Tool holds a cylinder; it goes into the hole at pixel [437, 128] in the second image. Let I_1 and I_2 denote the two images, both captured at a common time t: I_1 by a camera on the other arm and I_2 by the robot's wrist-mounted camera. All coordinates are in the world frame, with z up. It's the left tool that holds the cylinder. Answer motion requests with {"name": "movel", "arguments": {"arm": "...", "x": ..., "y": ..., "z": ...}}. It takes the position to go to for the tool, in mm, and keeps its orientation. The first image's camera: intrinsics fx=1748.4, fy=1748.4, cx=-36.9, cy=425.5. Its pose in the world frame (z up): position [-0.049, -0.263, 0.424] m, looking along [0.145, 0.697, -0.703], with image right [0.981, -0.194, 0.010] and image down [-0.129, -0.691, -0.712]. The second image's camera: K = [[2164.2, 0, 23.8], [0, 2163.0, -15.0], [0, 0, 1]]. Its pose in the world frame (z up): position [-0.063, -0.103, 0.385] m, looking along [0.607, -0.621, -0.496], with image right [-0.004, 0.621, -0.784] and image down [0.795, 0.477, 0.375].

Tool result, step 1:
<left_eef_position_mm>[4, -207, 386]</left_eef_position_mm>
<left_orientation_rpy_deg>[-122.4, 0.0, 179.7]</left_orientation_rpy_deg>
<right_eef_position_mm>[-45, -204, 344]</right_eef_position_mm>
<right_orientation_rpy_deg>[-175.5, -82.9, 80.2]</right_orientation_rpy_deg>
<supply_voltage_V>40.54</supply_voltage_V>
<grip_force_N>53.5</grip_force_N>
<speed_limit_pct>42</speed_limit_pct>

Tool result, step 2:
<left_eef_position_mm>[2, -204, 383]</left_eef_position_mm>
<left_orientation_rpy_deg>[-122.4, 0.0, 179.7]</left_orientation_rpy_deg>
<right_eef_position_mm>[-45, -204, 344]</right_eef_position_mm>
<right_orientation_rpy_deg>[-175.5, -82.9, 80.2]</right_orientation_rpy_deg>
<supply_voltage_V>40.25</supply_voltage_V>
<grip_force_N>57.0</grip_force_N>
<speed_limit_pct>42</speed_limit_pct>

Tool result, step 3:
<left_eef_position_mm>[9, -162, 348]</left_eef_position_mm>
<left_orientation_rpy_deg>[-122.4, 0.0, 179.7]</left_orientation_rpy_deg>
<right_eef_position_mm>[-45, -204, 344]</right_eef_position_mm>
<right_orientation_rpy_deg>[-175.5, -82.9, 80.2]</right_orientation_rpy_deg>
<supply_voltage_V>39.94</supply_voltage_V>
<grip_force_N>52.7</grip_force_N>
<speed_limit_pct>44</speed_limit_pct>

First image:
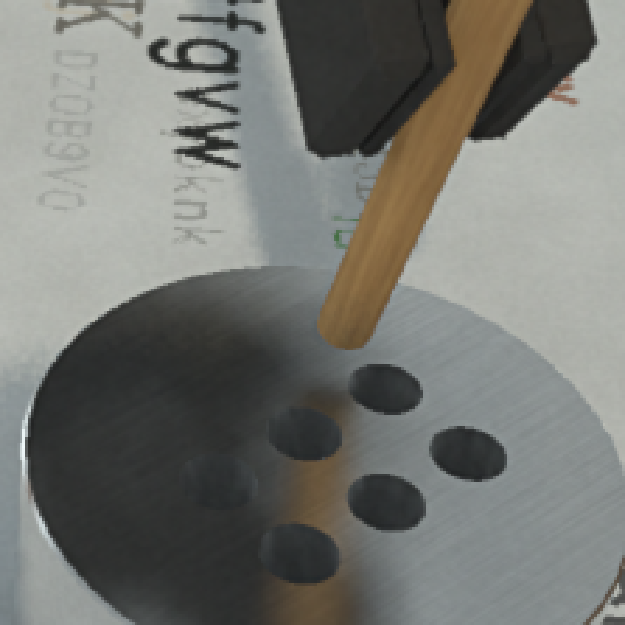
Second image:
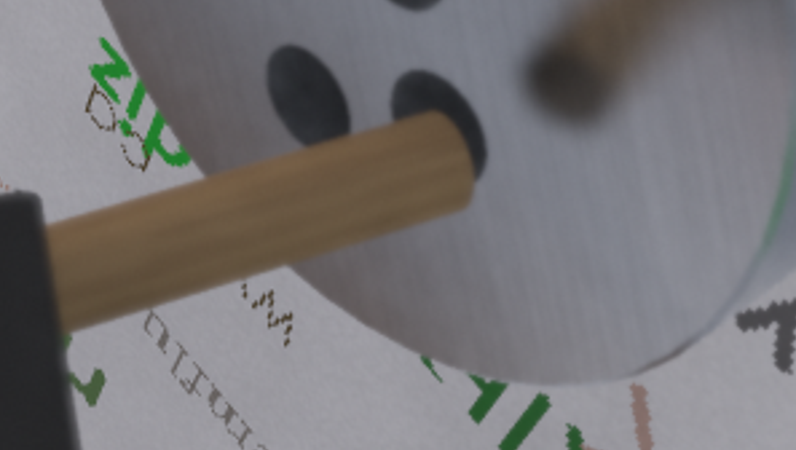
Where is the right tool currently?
[-45, -204, 344]
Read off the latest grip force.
52.7 N
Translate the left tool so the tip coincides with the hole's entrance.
{"name": "movel", "arguments": {"arm": "left", "x": 12, "y": -166, "z": 343}}
